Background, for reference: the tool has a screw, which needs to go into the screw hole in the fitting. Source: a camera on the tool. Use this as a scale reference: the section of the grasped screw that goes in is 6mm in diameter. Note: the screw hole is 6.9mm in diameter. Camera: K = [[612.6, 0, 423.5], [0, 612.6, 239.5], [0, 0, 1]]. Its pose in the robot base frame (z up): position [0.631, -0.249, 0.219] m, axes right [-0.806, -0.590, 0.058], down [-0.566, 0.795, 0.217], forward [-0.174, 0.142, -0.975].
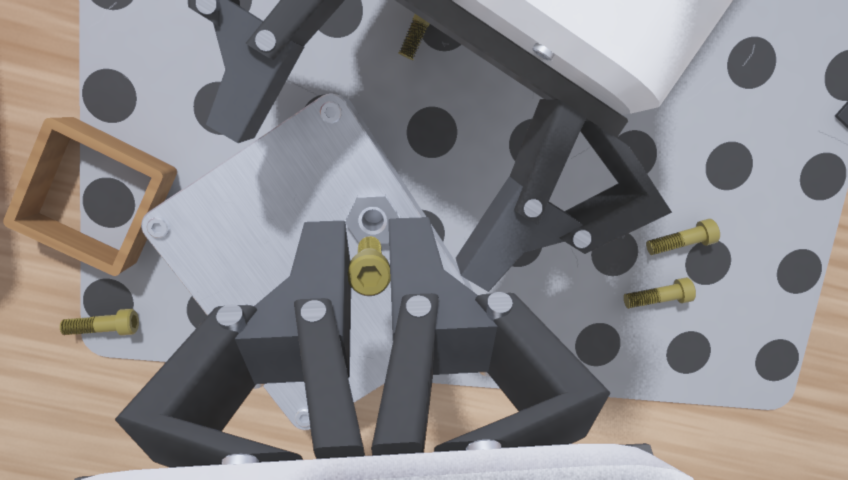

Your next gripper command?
It's lined up and straight, so push it straight in.
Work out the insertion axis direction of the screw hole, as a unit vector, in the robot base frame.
[0.00, 0.00, -1.00]
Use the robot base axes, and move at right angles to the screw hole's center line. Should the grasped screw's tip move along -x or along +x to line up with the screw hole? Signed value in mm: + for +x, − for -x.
0.0
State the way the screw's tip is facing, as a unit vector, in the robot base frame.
[0.03, 0.00, -1.00]
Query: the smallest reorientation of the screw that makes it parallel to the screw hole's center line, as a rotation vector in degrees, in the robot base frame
[0, 2, 0]
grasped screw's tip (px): [369, 247]
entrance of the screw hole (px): [372, 220]
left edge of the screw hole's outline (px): [361, 220]
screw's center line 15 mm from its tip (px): [369, 263]
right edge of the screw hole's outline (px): [383, 220]
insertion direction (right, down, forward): [-0.06, -0.22, 0.97]
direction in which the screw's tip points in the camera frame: [-0.08, -0.24, 0.97]
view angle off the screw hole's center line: 11°
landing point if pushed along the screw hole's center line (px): [373, 220]
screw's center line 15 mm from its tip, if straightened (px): [367, 262]
